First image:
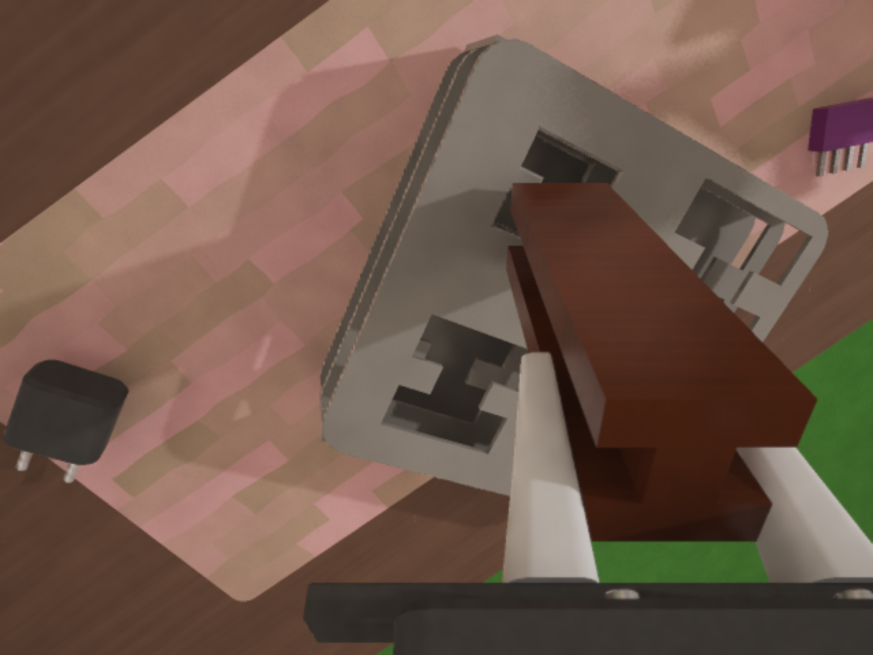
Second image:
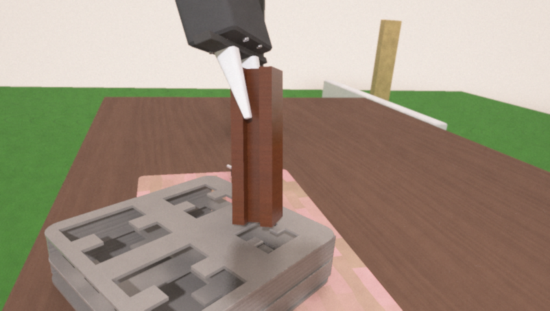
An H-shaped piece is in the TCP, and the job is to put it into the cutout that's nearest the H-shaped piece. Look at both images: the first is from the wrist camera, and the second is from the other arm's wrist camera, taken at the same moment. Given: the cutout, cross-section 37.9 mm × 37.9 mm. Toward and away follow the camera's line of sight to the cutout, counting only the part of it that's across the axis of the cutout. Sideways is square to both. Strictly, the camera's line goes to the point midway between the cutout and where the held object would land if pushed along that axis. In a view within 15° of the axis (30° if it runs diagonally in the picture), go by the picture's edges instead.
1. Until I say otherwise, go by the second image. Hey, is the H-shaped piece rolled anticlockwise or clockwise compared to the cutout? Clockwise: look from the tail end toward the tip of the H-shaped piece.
Anticlockwise

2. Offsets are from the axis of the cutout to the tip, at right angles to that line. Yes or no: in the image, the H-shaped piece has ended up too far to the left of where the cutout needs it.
Yes

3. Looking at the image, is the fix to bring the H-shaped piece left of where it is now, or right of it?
The fix is to bring it right.

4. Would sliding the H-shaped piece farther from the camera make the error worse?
Yes

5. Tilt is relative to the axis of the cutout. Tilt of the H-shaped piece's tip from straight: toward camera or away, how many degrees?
Toward, 13°

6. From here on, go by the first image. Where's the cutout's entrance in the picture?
(557, 198)

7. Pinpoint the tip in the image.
(554, 228)

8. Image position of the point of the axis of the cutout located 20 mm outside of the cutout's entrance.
(580, 208)

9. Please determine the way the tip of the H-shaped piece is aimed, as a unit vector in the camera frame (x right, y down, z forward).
[0.00, -0.50, 0.87]

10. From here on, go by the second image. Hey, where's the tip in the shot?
(258, 220)

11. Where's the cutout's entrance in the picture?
(266, 234)

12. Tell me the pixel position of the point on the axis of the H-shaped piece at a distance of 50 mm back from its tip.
(257, 161)

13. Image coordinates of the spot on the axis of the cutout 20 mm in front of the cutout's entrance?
(267, 213)

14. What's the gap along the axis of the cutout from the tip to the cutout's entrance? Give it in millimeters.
9.2 mm

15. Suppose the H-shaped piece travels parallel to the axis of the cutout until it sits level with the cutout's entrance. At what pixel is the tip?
(257, 229)

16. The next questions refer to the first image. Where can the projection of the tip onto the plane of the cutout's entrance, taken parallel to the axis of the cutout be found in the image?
(545, 223)

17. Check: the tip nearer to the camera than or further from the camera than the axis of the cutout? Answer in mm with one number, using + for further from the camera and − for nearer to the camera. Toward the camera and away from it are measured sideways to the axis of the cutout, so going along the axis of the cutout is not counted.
-0.1
